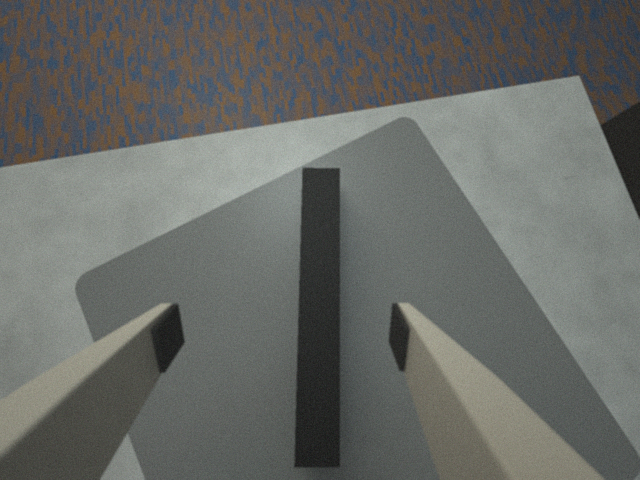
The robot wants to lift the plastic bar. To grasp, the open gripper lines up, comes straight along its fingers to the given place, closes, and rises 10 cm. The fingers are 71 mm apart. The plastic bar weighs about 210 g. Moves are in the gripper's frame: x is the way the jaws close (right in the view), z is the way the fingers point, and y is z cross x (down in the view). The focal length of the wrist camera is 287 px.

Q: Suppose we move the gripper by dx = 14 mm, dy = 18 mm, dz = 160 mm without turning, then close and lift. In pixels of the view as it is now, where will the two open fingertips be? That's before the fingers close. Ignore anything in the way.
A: [280, 233] and [360, 233]

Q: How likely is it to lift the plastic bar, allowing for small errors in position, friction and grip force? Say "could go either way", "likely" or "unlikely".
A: likely

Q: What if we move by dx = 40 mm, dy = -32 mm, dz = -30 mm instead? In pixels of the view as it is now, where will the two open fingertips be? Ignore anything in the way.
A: [290, 276] and [628, 275]

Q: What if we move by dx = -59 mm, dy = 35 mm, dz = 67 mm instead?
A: [140, 306] and [259, 306]

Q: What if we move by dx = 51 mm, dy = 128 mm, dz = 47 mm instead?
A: [324, 451] and [434, 450]

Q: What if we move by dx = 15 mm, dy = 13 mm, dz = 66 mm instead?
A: [263, 274] and [386, 274]

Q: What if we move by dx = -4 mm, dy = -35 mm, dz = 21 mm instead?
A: [183, 209] and [374, 210]

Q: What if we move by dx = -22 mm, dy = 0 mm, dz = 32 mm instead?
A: [164, 280] and [324, 280]

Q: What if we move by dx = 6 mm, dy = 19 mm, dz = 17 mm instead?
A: [220, 336] and [389, 336]
